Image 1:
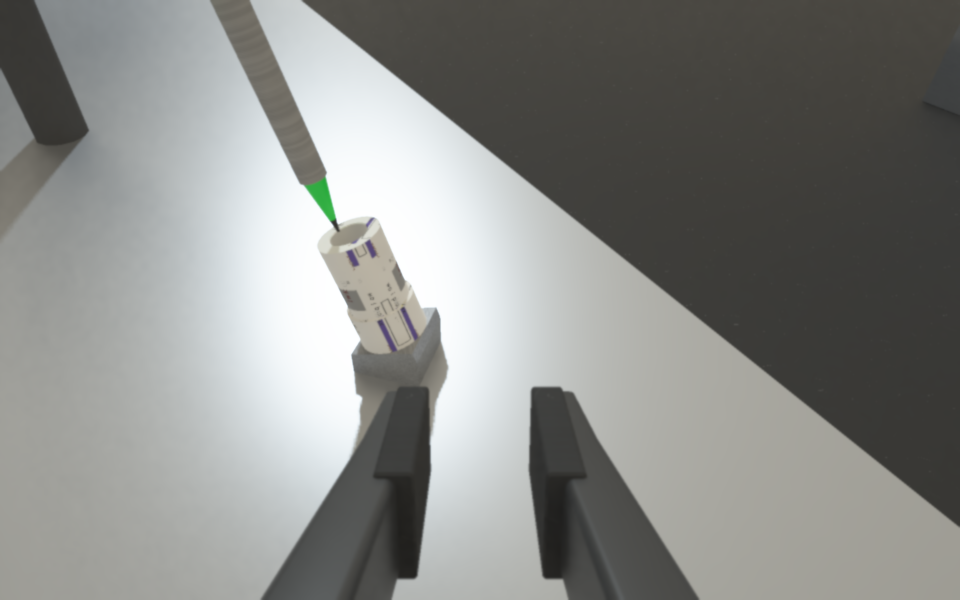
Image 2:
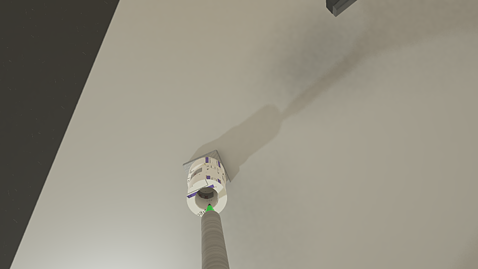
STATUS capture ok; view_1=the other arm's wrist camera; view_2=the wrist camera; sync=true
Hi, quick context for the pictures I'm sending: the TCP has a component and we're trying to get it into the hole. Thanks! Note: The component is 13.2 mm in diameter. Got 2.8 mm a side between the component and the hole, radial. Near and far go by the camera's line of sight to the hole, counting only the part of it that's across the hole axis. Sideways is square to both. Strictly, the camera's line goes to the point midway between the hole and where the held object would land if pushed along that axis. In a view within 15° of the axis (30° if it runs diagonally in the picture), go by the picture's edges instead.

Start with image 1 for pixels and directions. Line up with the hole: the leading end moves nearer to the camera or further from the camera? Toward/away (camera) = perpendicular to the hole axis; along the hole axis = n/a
nearer
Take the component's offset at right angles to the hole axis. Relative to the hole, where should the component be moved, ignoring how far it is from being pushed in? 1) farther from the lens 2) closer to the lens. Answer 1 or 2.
2
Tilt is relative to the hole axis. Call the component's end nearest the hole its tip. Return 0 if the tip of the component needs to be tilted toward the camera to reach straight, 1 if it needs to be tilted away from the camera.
0
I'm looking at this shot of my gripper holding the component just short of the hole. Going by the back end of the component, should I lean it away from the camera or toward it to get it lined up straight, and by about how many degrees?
Away from the camera, 4°
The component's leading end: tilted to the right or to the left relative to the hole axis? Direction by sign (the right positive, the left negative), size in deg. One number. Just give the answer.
-1
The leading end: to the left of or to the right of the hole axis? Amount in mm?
3.6 mm left
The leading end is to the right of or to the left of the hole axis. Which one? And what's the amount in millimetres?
3.6 mm left
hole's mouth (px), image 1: [348, 234]
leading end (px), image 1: [338, 231]
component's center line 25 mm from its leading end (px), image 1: [317, 185]
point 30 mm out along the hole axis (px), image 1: [321, 177]
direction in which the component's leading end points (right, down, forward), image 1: [0.24, 0.75, 0.62]
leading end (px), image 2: [209, 204]
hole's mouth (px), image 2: [207, 198]
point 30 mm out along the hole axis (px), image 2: [207, 215]
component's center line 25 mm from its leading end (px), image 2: [210, 217]
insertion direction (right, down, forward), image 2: [-0.10, -0.18, 0.98]
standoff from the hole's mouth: 2.0 mm
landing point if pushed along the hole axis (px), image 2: [209, 203]
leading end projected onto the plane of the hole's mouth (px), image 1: [340, 234]
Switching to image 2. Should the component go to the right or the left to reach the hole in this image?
The left
